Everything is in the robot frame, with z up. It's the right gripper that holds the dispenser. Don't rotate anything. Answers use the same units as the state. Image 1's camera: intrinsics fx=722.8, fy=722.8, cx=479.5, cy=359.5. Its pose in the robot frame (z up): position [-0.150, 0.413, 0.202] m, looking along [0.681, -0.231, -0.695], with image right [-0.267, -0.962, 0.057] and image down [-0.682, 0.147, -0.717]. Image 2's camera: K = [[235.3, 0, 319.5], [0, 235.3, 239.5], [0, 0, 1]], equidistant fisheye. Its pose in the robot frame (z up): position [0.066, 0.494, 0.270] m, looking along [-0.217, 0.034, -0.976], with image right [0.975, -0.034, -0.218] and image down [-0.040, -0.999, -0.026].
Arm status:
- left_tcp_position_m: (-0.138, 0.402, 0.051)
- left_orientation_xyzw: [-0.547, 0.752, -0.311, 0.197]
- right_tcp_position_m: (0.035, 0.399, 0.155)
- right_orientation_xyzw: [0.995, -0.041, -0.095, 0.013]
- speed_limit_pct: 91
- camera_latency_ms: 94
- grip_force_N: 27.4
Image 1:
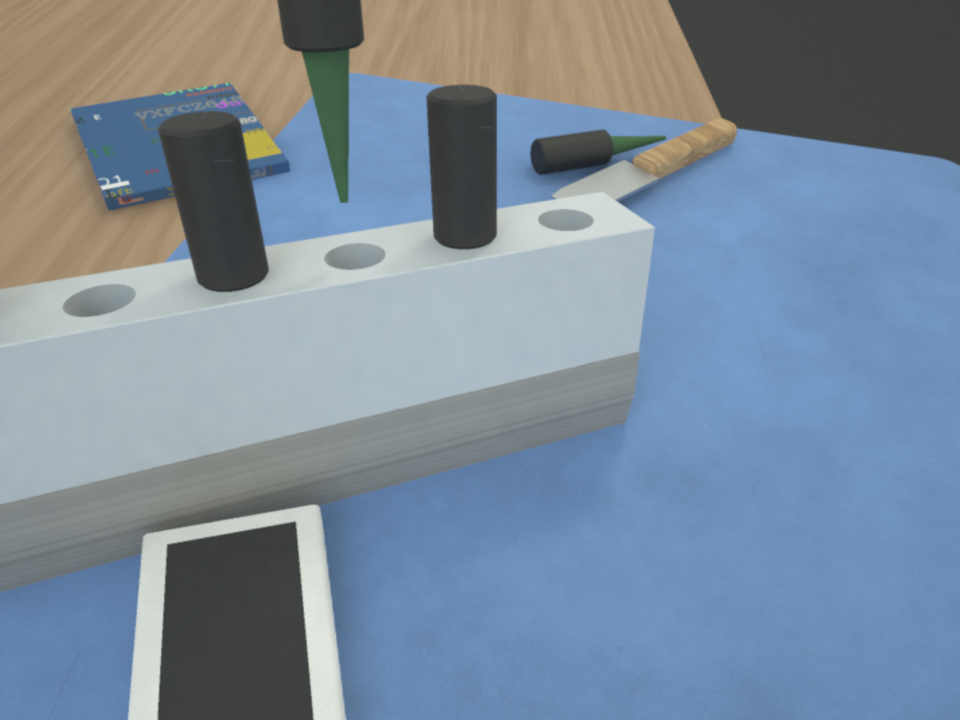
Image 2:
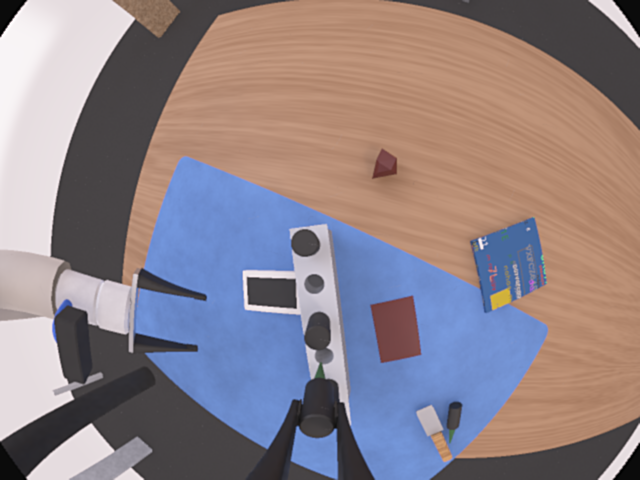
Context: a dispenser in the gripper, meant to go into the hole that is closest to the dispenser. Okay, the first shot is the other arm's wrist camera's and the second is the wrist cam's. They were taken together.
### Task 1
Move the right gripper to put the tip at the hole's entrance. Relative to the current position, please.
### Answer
(-0.001, -0.002, -0.018)

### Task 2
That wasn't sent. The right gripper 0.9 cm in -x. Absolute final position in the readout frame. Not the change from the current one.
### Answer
(0.026, 0.399, 0.155)
